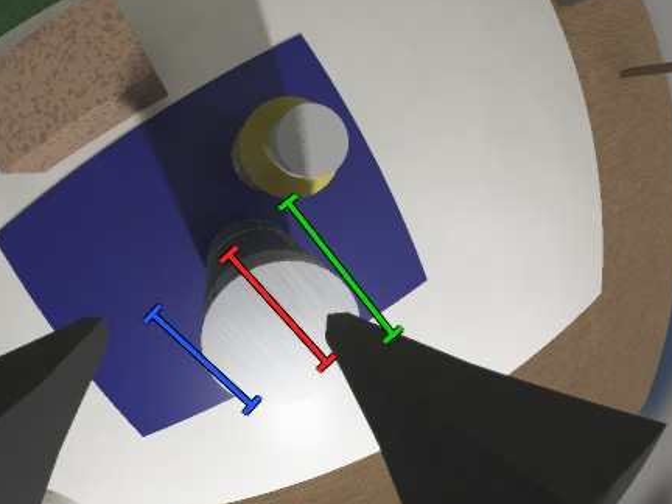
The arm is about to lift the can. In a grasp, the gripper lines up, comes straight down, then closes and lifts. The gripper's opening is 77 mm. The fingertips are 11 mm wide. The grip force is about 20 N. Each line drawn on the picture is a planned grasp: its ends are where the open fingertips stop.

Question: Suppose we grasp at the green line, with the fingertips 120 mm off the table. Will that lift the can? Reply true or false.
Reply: false
